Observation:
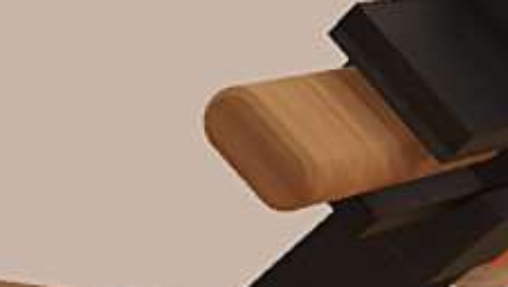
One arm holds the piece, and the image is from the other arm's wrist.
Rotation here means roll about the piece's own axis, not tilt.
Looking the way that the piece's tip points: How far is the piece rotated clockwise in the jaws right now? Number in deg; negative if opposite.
3
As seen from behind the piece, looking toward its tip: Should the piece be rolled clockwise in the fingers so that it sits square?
no
